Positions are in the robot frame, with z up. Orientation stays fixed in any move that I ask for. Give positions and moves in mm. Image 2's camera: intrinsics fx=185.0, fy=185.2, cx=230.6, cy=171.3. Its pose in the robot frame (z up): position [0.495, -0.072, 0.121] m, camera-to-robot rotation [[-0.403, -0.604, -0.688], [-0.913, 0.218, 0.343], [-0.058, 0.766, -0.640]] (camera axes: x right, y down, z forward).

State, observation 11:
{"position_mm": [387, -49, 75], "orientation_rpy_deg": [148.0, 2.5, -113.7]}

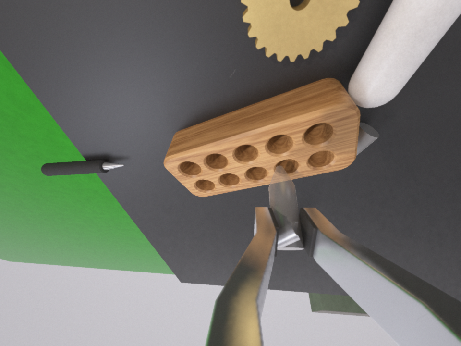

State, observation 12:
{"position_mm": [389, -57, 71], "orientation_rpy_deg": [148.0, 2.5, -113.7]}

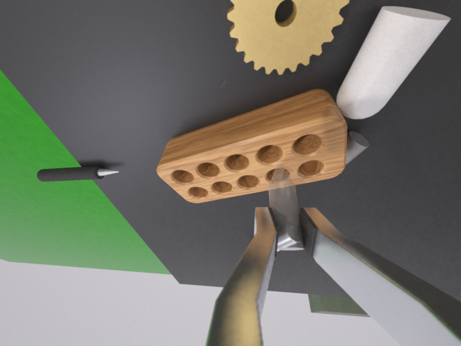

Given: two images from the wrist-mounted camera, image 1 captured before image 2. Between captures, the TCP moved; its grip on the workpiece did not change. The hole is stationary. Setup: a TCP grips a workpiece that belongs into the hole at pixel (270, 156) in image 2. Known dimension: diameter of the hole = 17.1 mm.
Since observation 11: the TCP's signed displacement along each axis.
[2, -8, -4]

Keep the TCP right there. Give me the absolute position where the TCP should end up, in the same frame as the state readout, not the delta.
[389, -57, 71]
